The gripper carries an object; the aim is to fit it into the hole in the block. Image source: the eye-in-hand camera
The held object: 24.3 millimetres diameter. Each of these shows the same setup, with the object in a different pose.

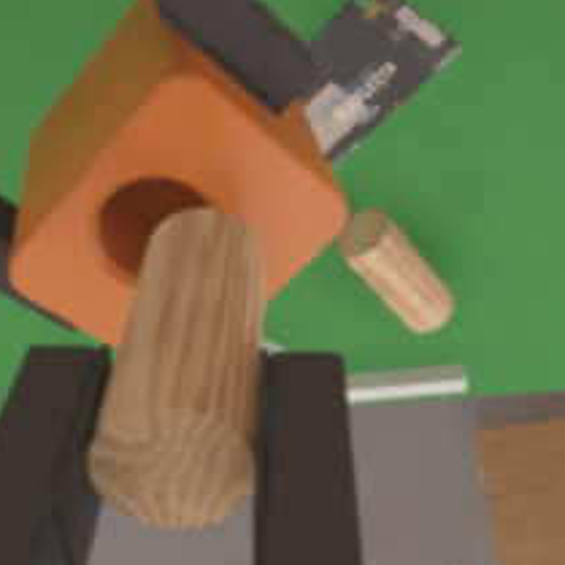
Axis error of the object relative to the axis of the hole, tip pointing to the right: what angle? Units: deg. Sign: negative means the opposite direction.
10
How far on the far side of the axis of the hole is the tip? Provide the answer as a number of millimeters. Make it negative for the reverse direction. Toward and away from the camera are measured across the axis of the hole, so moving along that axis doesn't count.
1.4
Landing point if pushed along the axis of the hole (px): (201, 235)
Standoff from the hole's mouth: 10.5 mm

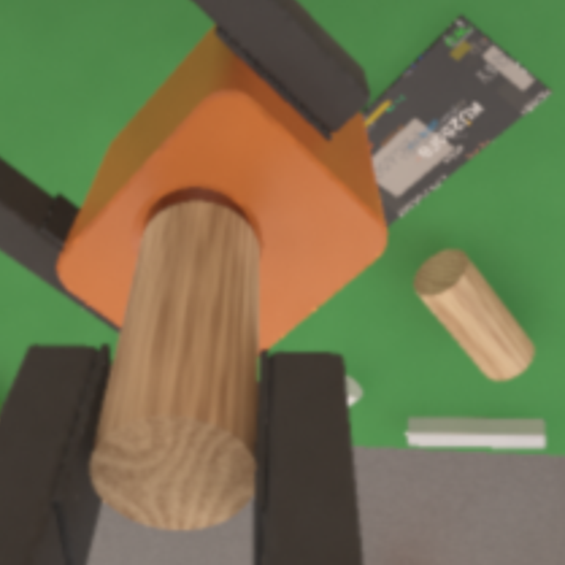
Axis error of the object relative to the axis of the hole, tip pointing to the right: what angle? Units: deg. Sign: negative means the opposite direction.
-2
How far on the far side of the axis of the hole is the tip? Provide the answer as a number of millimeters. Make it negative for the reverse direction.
-5.1
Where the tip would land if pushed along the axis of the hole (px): (205, 224)
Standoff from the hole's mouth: 13.4 mm

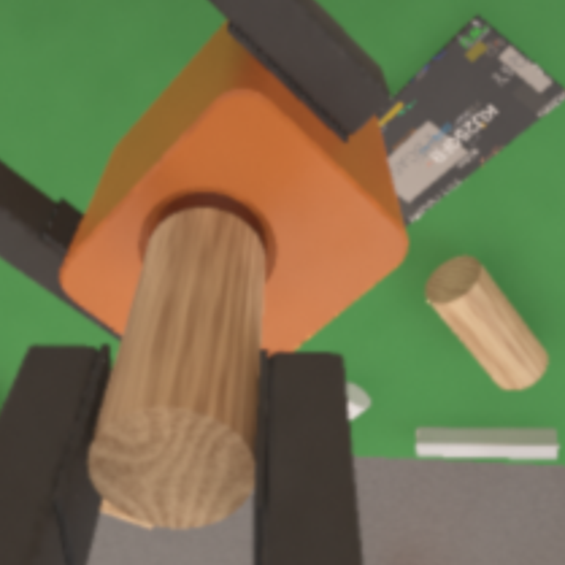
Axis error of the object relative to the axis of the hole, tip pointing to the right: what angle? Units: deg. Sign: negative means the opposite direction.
0
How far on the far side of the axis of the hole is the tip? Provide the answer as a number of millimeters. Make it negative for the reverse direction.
0.0
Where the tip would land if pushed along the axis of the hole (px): (207, 250)
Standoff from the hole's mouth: 4.7 mm

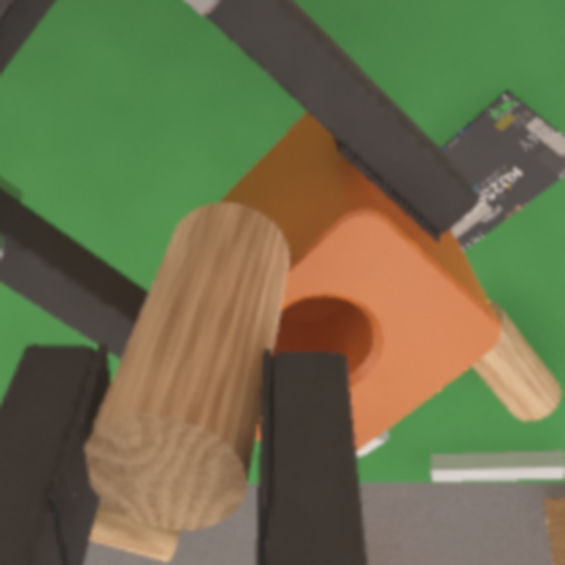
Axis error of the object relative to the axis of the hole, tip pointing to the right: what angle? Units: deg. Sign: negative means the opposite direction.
11
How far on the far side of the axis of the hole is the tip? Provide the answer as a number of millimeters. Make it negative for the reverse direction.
-29.1
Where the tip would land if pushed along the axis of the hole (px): (229, 244)
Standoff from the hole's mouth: 5.1 mm

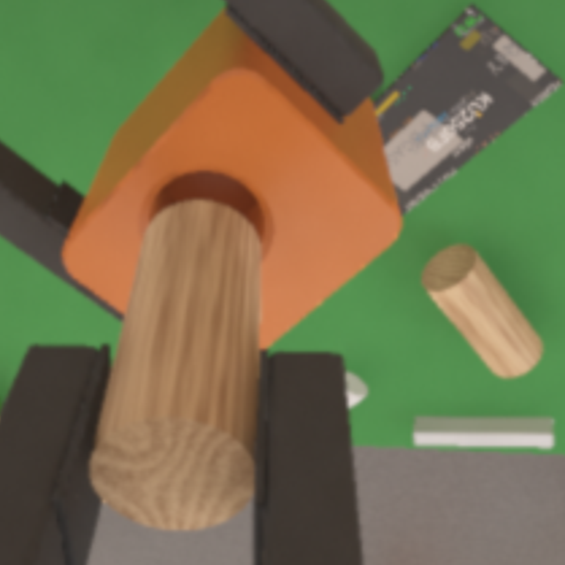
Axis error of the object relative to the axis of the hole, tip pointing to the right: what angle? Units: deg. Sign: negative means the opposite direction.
-1
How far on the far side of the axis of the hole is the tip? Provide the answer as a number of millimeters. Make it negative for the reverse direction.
-0.4
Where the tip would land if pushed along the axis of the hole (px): (206, 227)
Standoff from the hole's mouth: 11.5 mm

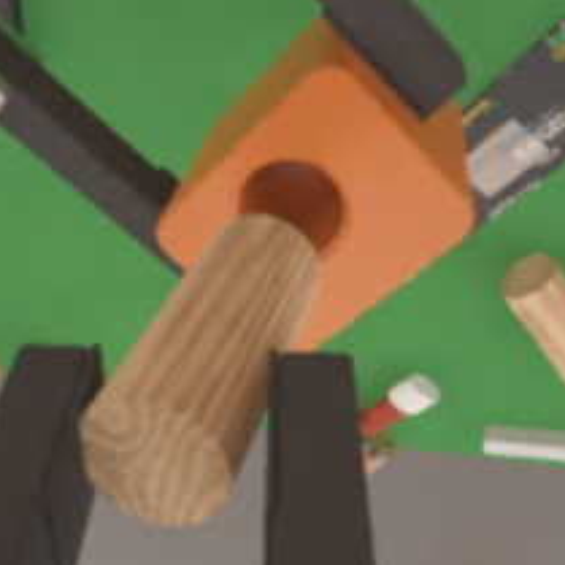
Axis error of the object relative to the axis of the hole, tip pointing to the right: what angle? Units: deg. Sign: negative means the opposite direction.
7
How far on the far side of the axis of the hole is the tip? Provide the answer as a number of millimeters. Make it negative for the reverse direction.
-0.4
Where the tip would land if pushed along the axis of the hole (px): (280, 209)
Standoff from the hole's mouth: 28.1 mm

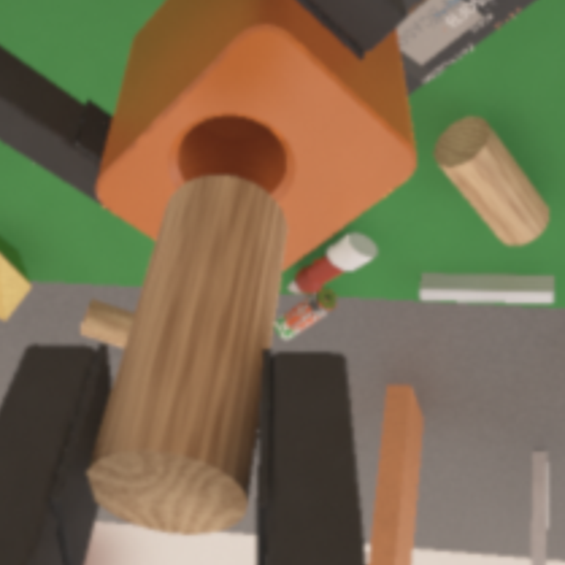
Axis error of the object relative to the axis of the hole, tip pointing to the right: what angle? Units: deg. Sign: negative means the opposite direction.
5
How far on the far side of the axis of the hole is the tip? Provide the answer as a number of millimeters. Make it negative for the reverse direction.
-8.5
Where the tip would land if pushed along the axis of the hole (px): (233, 136)
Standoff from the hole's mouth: 29.4 mm

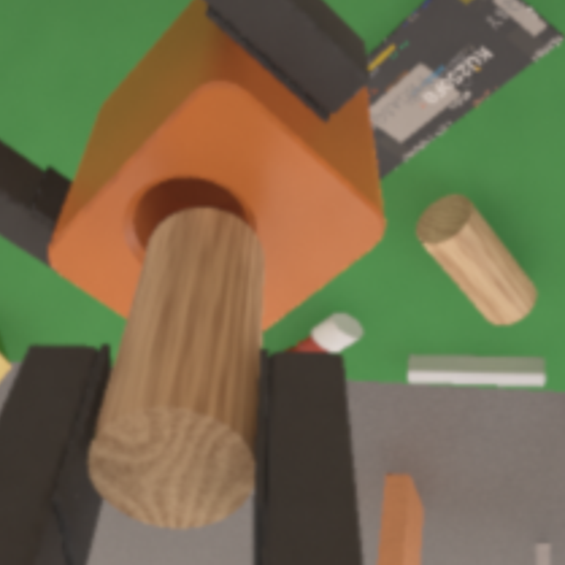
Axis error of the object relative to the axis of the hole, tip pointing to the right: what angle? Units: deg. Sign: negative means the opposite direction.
1
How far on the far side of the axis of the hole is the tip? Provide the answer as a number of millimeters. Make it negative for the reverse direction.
-1.3
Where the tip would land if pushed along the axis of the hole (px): (209, 230)
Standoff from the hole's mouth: 11.2 mm
